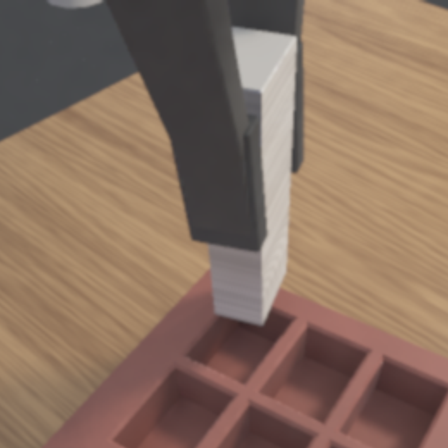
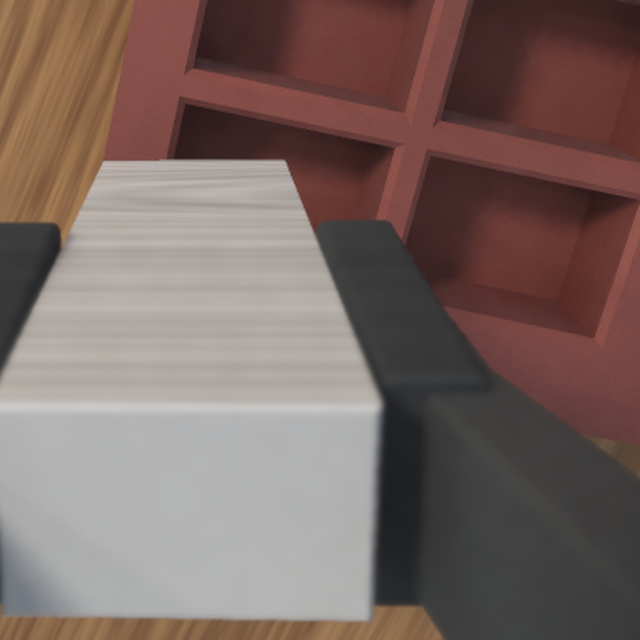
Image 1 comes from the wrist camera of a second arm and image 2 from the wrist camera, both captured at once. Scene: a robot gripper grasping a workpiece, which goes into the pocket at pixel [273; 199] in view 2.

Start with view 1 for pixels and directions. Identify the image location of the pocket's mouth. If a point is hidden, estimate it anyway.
(240, 335)

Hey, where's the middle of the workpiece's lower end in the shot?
(251, 292)

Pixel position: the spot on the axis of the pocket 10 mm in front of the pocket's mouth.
(239, 315)

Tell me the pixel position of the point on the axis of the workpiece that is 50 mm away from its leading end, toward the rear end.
(248, 160)

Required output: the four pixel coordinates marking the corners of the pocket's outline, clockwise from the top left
(237, 293), (293, 318), (243, 383), (184, 354)

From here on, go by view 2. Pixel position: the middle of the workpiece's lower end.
(194, 214)

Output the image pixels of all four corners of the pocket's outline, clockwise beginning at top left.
(185, 104), (396, 149), (358, 290), (154, 246)

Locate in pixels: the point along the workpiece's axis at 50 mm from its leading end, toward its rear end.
(189, 355)

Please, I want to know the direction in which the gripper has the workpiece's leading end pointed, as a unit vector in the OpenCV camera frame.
[0.04, -0.22, 0.97]

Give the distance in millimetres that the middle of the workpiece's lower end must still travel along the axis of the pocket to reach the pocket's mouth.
8.9 mm

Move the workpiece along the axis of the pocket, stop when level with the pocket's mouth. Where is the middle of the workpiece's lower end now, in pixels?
(195, 199)

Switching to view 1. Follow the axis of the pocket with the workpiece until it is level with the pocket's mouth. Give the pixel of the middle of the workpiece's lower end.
(251, 311)

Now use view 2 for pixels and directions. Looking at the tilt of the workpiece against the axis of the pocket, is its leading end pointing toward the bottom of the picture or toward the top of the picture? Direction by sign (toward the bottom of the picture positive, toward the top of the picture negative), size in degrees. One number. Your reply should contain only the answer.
0

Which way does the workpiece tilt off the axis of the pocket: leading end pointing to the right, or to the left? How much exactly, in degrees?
left, 1°

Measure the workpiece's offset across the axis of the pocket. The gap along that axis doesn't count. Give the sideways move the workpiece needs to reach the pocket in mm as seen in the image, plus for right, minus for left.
+12.3 mm

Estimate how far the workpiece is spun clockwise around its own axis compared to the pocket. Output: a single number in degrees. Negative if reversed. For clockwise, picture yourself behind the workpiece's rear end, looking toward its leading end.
-13

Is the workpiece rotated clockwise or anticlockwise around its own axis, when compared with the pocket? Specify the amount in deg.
anticlockwise, 13°

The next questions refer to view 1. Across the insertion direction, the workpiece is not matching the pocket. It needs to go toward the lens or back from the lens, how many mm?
Toward the lens, 11.5 mm.

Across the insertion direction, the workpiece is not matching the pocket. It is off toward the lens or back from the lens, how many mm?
Back from the lens, 11.5 mm.
